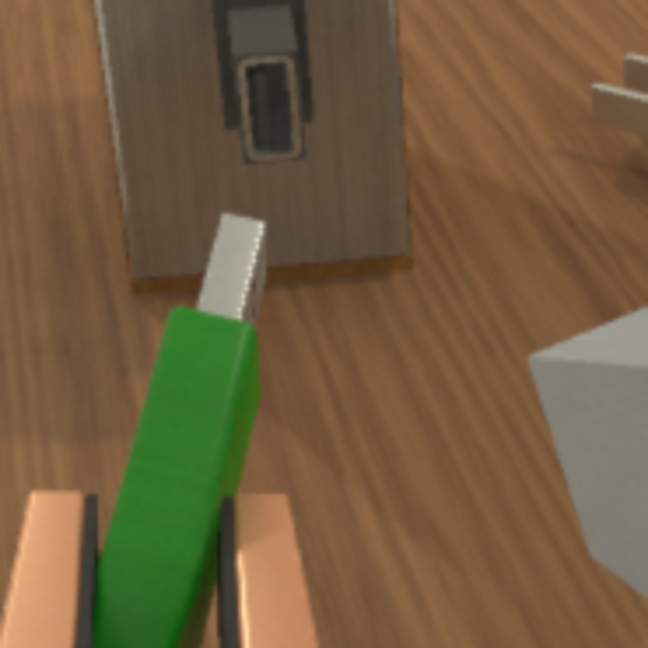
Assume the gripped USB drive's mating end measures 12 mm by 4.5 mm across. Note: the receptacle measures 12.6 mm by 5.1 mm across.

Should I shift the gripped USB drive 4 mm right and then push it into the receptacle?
No. Tilt the gripped USB drive's back end 19° right and 30° toward the camera, pivoting on its tip. Turn it 6° counterclockwise, as seen from its back end. Then make that move, and push it straight in.
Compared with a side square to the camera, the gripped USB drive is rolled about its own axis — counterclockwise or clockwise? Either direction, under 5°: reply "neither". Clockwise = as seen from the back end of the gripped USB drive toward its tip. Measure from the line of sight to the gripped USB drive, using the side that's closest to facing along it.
counterclockwise
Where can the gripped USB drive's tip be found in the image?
[245, 241]
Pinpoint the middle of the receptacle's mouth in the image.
[270, 109]
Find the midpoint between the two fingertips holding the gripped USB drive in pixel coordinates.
[158, 543]
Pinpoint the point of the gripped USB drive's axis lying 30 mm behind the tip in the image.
[171, 532]
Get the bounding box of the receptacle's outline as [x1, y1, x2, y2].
[244, 60, 295, 156]
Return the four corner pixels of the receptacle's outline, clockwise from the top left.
[244, 64], [287, 60], [295, 152], [253, 156]
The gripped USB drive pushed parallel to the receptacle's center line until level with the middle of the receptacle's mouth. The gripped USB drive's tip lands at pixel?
[234, 113]
